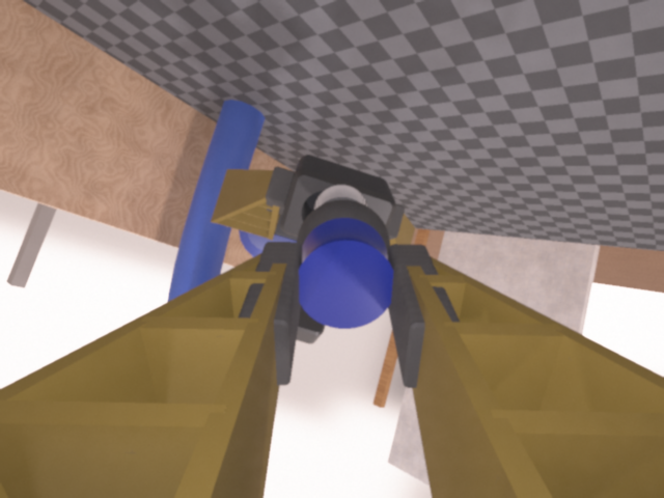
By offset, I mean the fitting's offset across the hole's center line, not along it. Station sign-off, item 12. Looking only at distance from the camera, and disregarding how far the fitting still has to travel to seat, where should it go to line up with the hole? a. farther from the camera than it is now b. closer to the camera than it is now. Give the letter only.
a
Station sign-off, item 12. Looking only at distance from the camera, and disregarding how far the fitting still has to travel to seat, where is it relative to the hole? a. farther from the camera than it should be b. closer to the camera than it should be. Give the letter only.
b
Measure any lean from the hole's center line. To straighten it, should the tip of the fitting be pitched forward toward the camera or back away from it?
The tip should be pitched forward toward the camera.
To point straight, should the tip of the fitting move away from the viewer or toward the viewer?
toward
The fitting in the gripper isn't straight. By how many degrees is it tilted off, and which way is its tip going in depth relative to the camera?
1.9°, tip away from the camera
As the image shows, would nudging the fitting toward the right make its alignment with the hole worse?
Yes
